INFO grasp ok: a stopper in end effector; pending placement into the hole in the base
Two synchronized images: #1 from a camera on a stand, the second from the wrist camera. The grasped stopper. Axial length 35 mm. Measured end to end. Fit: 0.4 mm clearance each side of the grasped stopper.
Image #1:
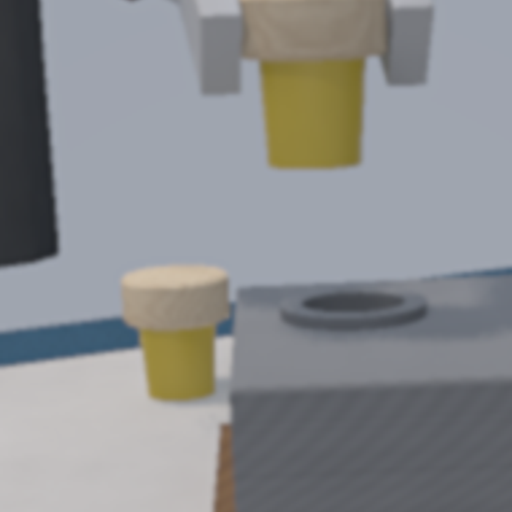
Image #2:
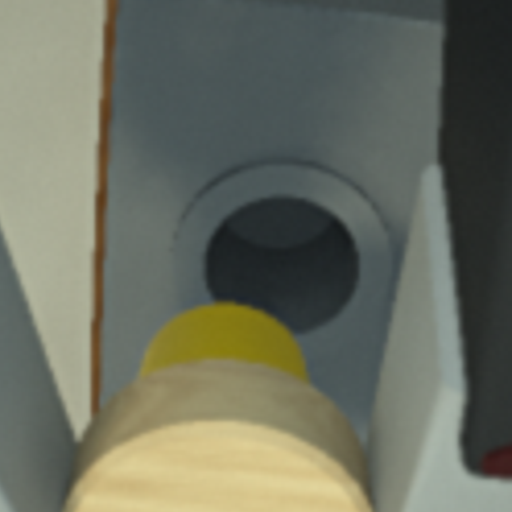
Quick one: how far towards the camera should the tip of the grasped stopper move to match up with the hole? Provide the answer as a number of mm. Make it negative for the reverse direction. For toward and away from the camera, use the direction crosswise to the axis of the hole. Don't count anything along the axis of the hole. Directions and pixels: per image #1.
-1.9
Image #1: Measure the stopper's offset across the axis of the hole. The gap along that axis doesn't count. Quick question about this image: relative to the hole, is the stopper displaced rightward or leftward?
It's displaced leftward.
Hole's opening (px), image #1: [353, 302]
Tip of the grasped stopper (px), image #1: [314, 164]
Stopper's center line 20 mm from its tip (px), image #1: [312, 67]
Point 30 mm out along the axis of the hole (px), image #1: [349, 163]
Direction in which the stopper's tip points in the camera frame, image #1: [0.03, 0.95, 0.30]
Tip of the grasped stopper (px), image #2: [223, 376]
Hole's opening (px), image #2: [281, 268]
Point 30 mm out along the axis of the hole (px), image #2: [286, 370]
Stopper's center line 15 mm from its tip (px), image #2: [221, 445]
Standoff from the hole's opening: 30.3 mm
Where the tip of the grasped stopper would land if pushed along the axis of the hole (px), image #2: [230, 273]
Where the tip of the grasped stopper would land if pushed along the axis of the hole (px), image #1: [319, 304]
